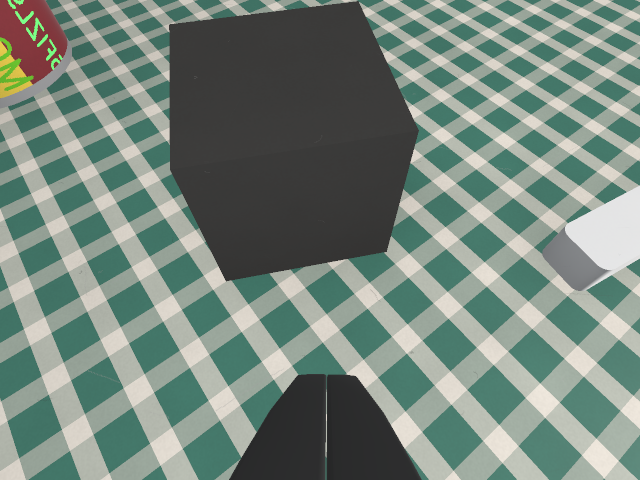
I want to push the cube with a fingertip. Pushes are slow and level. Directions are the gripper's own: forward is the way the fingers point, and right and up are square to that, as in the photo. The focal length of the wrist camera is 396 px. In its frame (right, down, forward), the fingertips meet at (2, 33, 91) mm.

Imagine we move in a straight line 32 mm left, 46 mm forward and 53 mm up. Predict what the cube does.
It slides, and turns clockwise by about 25° (seen from above).

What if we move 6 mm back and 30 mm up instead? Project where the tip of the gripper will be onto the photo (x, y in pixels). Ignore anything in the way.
(327, 259)

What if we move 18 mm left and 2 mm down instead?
(247, 390)

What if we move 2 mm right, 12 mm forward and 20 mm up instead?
(335, 284)

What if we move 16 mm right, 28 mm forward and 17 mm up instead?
(383, 277)

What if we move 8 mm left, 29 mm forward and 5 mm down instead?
(302, 347)
